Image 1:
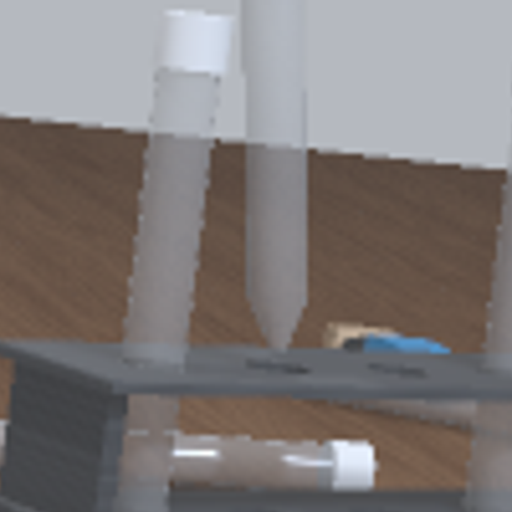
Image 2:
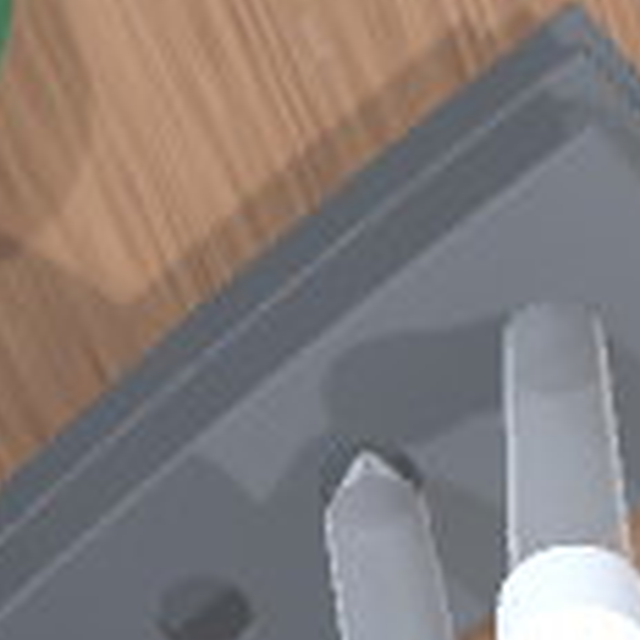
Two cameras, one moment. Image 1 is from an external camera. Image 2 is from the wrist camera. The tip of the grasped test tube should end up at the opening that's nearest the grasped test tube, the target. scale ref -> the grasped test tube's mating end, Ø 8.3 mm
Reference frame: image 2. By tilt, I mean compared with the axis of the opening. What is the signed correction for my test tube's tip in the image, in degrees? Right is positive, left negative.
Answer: 9.3°
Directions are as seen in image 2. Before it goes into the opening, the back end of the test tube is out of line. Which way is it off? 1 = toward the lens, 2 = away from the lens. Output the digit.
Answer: 2
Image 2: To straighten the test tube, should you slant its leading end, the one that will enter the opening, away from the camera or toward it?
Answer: away
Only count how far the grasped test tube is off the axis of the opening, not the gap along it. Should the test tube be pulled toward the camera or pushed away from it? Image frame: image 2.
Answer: pushed
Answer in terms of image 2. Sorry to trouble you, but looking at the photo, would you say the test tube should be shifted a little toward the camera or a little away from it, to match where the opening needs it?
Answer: away
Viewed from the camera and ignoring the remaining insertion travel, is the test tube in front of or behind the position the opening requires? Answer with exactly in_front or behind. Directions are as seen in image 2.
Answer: in_front
